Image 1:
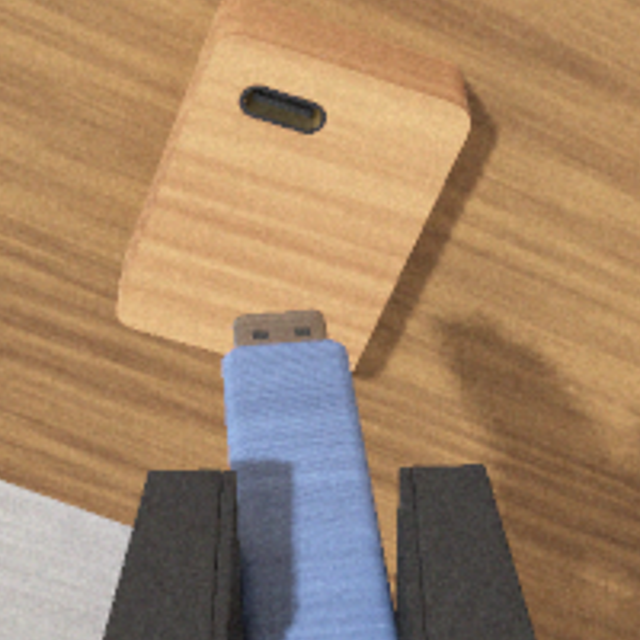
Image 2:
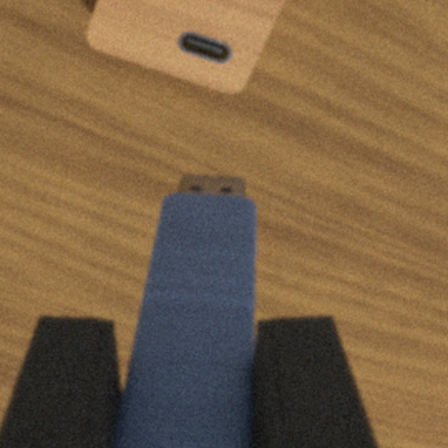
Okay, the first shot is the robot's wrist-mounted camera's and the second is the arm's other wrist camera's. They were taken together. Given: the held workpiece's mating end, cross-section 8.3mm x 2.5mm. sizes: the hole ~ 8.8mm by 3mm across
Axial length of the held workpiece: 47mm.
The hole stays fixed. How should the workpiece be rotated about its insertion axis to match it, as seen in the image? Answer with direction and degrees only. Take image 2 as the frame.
clockwise 21 degrees
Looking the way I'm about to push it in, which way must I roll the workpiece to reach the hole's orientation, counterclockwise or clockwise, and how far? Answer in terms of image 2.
Clockwise, 21°.
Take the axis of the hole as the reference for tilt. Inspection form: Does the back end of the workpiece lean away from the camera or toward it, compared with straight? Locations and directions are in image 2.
The back end leans 2° toward the camera.
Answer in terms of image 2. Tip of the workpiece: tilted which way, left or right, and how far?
5° to the right
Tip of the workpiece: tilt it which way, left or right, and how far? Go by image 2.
5° to the left
